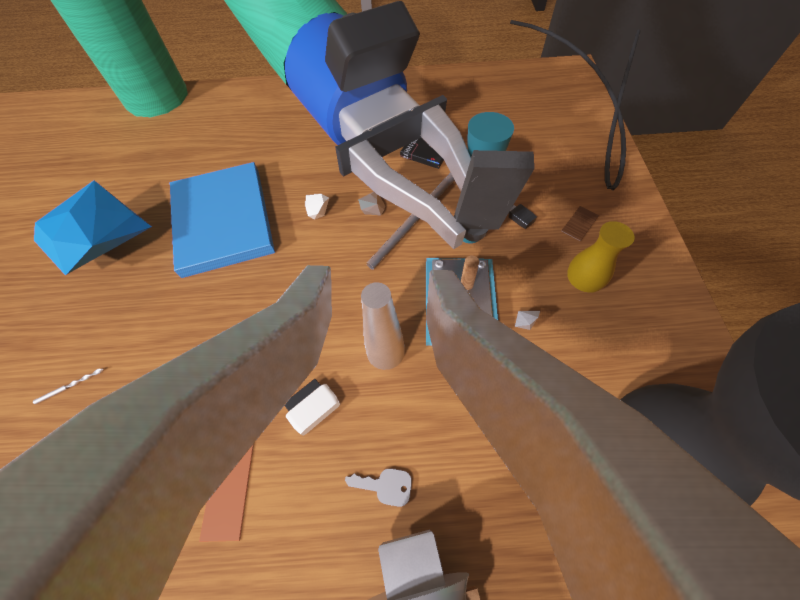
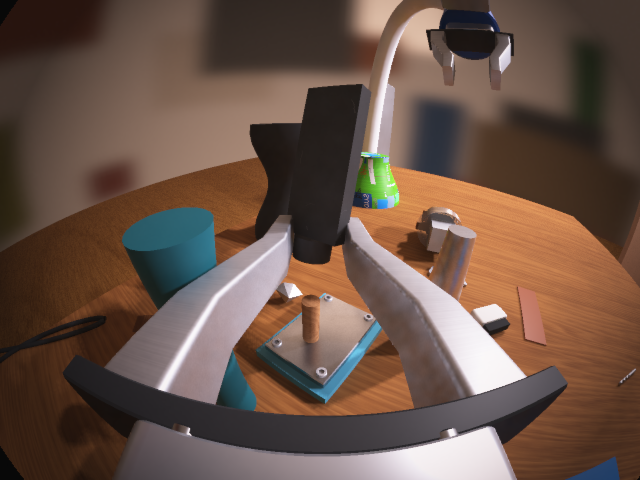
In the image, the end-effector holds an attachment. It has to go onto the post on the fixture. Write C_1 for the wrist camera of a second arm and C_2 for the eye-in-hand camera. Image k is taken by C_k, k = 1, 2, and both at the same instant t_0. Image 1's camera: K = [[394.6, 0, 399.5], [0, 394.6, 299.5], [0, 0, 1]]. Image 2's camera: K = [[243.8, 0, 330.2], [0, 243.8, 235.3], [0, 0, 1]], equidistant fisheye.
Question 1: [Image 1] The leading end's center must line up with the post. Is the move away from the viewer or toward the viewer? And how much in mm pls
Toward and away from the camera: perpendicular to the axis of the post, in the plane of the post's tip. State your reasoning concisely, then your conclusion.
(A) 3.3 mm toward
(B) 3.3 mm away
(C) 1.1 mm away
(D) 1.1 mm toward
Image 1: leading end at x=473, y=229, post at x=472, y=261
Image 2: leading end at x=311, y=257, post at x=310, y=300
Let g be the gap along the axis, d the offset away from image 1's camera, and s the offset to the right in image 1
s ≈ -4.0 mm
In image 1 it looks 20.8 mm out along the axis: 0.57 g + 0.82 d + 0.01 s = 20.8
In image 2 it looks 20.0 mm out along the axis: 0.74 g - 0.42 d + 0.53 s = 20.0
Solving: g = 31.8 mm, d = 3.3 mm
Answer: A
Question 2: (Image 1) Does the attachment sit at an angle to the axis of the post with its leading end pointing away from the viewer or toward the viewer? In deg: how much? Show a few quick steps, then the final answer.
Leading end at x=473, y=229
50 mm back along its center line: x=490, y=190
If it were straight, that would be at x=485, y=170
The difference has a component of 16.1 px toward the viewer
At about 1.36 px/mm, that's 16.1 / 1.36 = 11.8 mm
Its tail end leans asin(11.8 / 50) = 14° that way, so its leading end points away from the viewer
Answer: 14° away
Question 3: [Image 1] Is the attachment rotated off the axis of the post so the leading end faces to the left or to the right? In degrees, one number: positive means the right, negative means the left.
-5
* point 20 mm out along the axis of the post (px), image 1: x=476, y=245
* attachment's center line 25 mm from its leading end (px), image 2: x=319, y=204
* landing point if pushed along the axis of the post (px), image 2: x=310, y=307
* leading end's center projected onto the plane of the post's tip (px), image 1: x=467, y=256
